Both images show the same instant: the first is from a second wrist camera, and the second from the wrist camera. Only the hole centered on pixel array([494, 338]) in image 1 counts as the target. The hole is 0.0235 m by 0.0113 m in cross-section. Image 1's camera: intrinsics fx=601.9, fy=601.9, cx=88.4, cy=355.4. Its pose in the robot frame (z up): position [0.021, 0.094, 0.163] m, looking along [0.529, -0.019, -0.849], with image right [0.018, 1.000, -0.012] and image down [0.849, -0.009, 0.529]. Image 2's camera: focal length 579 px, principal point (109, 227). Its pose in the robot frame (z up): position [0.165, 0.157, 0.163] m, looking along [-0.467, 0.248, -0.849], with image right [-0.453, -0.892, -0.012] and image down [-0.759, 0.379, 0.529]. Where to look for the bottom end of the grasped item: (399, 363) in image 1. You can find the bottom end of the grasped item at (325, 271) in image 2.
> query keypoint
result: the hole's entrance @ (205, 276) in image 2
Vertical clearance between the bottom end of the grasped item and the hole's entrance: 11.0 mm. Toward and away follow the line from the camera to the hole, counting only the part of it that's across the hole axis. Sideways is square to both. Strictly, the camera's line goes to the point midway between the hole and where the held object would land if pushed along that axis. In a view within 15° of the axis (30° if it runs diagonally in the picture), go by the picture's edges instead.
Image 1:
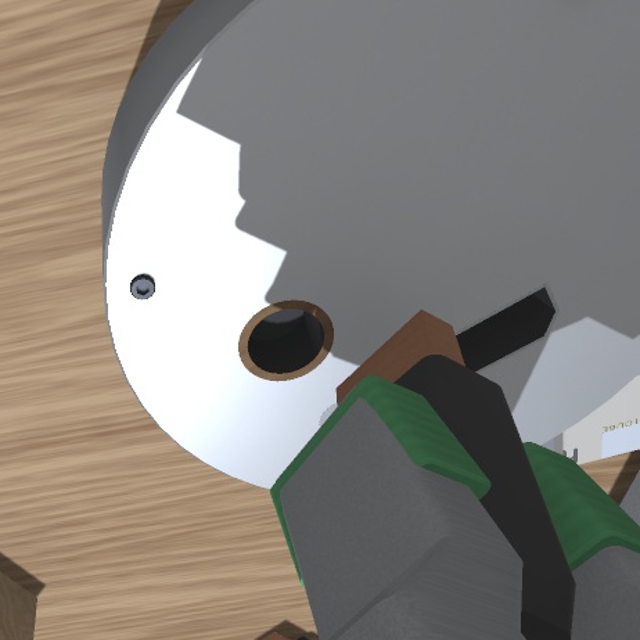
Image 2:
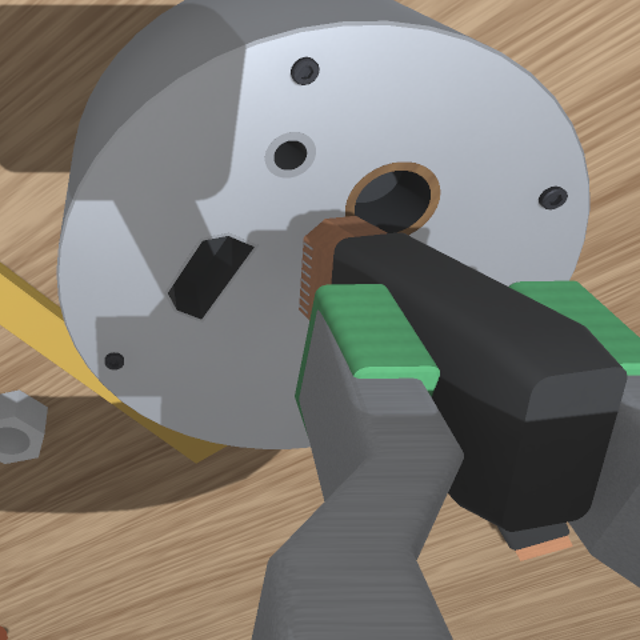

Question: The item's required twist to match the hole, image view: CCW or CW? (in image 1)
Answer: CW
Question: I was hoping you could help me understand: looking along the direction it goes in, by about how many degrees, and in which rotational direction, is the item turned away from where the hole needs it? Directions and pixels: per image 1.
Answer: 27° counterclockwise
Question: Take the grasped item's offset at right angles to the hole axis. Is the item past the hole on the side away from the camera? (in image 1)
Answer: No
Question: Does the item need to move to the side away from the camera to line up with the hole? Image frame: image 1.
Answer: Yes
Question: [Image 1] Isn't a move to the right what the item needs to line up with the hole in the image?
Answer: Yes
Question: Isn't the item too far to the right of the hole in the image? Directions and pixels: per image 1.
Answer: No
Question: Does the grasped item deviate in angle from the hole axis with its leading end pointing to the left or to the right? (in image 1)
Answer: Right
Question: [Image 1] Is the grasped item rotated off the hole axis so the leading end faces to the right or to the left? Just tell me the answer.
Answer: Right
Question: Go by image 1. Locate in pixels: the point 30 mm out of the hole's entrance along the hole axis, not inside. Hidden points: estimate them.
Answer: (597, 432)
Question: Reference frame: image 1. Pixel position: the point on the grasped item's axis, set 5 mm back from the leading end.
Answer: (403, 380)
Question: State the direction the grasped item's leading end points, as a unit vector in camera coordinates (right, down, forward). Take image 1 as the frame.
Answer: [0.26, -0.62, 0.74]
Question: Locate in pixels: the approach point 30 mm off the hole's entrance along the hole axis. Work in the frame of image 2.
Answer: (226, 373)
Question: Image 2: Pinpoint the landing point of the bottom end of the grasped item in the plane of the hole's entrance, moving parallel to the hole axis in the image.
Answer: (310, 241)
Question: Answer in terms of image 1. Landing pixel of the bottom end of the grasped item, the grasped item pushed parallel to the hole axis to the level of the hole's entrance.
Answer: (376, 334)
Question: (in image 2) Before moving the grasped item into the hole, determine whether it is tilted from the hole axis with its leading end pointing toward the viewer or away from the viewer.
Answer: Away
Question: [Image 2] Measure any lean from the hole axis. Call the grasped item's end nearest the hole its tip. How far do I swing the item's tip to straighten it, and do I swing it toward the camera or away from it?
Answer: 9°, toward the camera
